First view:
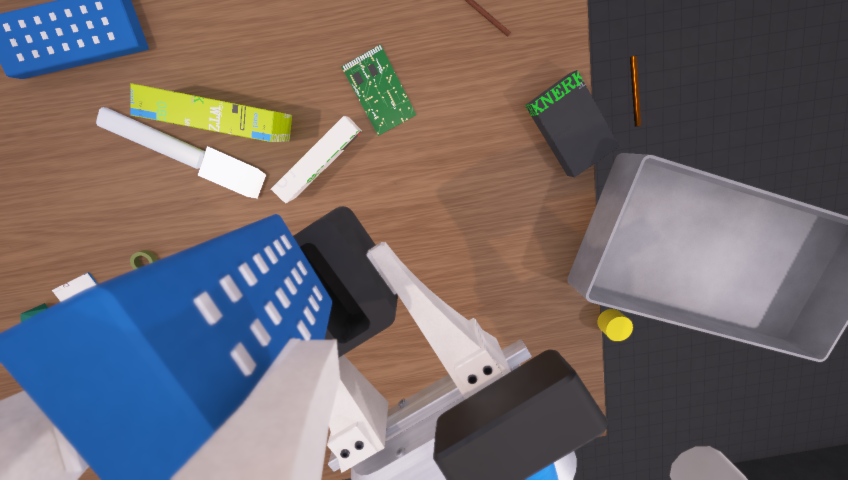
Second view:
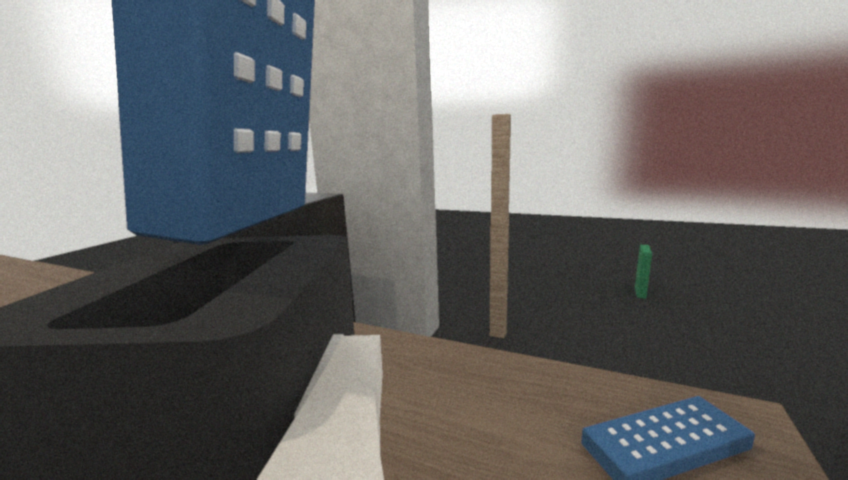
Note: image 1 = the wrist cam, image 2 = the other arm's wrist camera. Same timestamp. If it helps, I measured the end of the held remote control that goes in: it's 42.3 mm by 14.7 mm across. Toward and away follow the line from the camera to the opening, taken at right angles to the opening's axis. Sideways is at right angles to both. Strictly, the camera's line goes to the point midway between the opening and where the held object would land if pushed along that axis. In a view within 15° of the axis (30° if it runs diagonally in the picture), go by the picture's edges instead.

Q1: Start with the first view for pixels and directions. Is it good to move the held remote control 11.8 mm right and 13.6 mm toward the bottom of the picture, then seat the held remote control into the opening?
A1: Not yet. Swing the held remote control's rear end 8° left and 3° toward the bottom of the picture, pivoting on its tip. Twist it 6° counterclockwise, as seen from its rear end. Then make that move, and push it straight in.
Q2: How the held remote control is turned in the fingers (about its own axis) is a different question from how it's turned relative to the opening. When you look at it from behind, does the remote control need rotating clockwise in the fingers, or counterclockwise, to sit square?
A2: clockwise
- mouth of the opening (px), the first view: (326, 294)
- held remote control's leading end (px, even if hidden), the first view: (290, 267)
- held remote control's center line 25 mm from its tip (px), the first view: (277, 284)
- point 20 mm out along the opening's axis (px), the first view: (313, 313)
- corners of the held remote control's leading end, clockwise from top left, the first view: (247, 231), (277, 215), (331, 302), (302, 318)
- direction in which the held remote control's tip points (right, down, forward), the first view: [-0.17, -0.15, 0.97]
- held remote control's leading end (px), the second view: (236, 217)
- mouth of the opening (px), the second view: (207, 270)
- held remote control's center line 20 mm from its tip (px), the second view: (236, 121)
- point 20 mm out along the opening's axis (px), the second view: (188, 153)
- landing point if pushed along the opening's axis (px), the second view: (240, 246)
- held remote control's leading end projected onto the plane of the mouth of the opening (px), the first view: (295, 263)
